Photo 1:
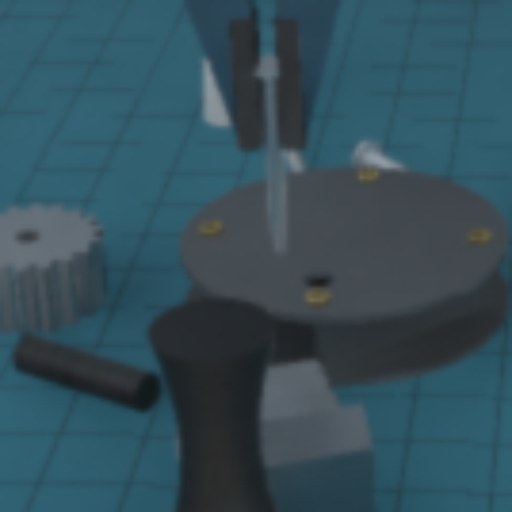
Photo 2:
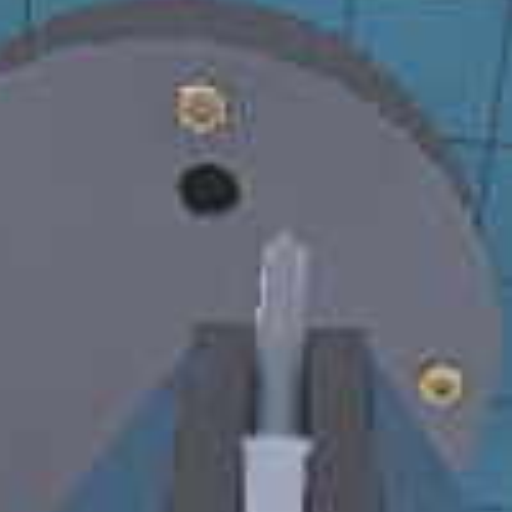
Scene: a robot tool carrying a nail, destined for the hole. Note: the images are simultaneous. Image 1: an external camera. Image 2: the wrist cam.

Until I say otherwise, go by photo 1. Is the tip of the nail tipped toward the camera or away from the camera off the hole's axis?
Away

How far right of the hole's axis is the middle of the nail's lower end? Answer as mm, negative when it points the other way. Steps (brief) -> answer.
Tip at (280, 255), hole at (318, 279)
Gap along the axis ≈ 5.6 mm
Pushed straight in, it lands at (281, 275)
Its miss has a component of 36.9 px left
Scale that way ≈ 3.88 px/mm
Offset = 36.9 / 3.88 = 9.5 mm
=> -9.5

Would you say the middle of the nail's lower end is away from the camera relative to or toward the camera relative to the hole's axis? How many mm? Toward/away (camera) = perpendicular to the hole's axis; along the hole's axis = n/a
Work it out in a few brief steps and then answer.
Photo 1: tip at (280, 255), hole at (318, 279)
Photo 2: tip at (285, 231), hole at (208, 192)
Let g be the gap along the axis, d the offset away from photo 1's camera, and s the offset to the right in photo 1
s ≈ -9.5 mm
In photo 1 it looks 6.6 mm out along the axis: 0.88 g + 0.47 d = 6.6
In photo 2 it looks 2.9 mm out along the axis: 0.41 g + 0.87 d + 0.26 s = 2.9
Solving: g = 5.6 mm, d = 3.5 mm
=> 3.5 mm away
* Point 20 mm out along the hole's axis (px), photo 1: (315, 210)
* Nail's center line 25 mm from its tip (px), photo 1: (275, 169)
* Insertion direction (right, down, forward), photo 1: [0.02, 0.90, 0.44]
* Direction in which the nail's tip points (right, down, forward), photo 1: [0.02, 0.88, 0.47]
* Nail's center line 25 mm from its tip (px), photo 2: (281, 327)
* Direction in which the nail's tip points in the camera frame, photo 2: [0.02, -0.46, 0.89]
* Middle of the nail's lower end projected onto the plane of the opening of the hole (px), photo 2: (286, 211)
